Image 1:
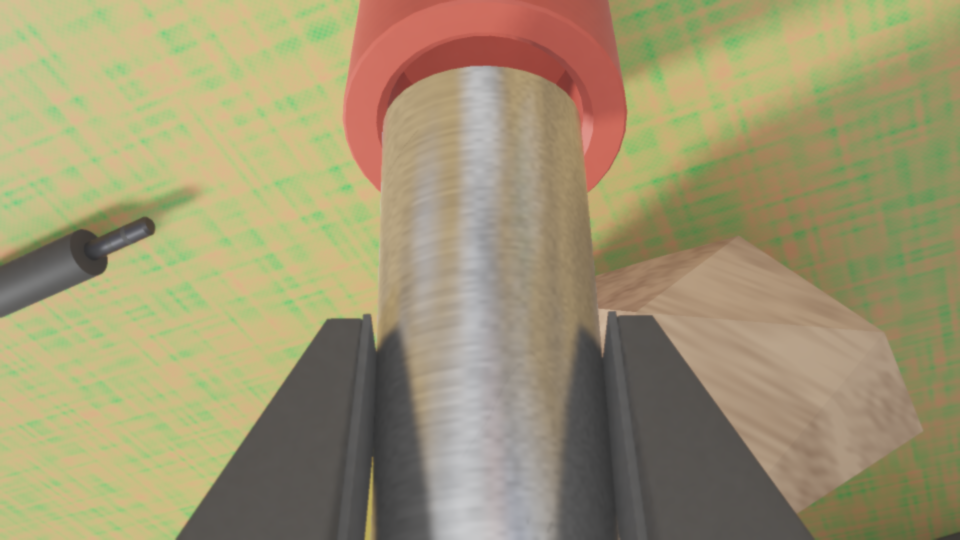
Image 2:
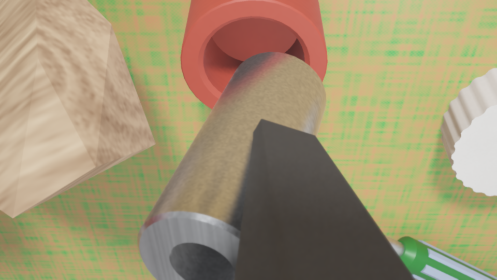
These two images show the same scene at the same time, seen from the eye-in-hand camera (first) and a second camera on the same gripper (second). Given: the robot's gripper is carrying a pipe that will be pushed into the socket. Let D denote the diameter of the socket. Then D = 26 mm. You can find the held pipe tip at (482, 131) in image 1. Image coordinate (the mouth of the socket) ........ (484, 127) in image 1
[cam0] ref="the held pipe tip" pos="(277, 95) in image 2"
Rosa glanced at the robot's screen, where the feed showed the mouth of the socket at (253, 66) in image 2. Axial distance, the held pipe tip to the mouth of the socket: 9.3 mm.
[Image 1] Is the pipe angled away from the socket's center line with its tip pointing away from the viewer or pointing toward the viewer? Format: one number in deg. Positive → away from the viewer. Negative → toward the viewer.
-16

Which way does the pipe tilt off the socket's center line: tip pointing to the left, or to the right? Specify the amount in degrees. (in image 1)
1° left

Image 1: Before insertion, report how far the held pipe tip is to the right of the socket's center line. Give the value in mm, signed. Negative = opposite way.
0

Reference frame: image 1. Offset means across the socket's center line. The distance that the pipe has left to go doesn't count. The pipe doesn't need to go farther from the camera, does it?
Yes, it does.

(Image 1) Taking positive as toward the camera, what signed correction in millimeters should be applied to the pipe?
-6 mm

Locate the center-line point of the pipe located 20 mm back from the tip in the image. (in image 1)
(486, 277)

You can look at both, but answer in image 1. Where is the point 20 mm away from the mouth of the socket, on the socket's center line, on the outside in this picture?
(485, 230)

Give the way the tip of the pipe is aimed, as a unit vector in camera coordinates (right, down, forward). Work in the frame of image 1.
[-0.02, -0.87, 0.48]

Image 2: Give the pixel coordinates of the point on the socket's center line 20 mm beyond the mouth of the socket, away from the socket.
(252, 117)

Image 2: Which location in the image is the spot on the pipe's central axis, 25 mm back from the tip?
(249, 160)

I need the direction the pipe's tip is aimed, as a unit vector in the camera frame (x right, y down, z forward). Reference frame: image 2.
[0.28, -0.59, 0.76]

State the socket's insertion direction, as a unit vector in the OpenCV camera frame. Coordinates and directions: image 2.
[0.02, -0.69, 0.73]

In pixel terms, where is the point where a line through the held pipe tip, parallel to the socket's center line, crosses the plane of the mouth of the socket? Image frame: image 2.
(276, 73)

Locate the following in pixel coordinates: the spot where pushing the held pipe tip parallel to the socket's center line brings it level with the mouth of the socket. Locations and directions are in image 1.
(481, 87)

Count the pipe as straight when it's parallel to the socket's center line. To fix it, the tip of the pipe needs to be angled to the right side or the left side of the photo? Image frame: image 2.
It needs to be angled to the left side.

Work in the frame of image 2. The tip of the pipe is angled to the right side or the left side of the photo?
It is angled to the right side.
